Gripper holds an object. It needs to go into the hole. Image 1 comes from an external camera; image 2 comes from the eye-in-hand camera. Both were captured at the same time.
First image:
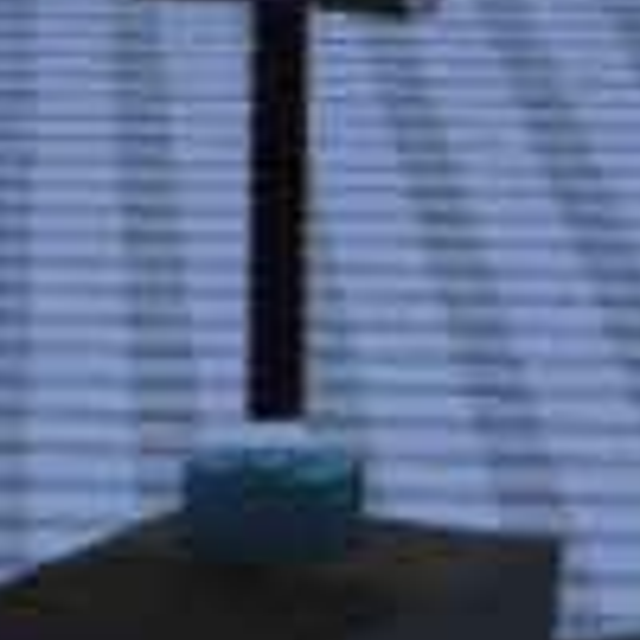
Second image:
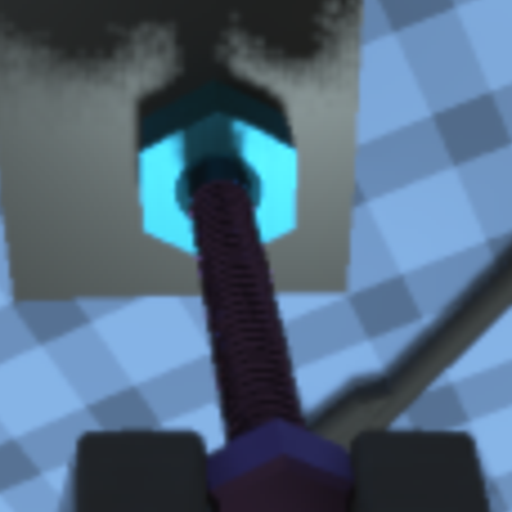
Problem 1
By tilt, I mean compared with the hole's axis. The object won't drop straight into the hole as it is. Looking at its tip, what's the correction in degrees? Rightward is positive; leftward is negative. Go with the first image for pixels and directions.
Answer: -3°
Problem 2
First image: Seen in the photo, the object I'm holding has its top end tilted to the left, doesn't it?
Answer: Yes
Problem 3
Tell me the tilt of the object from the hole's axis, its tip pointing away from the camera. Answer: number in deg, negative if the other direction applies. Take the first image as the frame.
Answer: -1
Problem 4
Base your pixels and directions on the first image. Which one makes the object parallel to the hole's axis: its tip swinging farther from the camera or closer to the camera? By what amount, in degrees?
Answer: 1 deg farther
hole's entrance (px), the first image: [275, 462]
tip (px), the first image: [275, 417]
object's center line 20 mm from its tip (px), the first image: [278, 197]
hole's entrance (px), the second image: [218, 191]
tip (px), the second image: [220, 206]
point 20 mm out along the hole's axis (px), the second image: [228, 306]
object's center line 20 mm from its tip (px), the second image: [245, 328]
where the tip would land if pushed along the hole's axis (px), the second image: [218, 185]
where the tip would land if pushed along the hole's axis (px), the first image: [272, 463]
